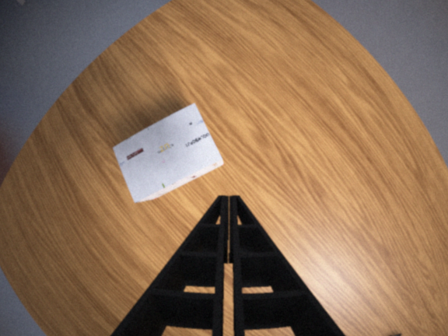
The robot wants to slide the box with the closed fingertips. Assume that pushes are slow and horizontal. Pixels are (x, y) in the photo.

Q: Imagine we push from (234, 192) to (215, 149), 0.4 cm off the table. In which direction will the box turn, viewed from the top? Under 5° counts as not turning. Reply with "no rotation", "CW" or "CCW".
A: CCW
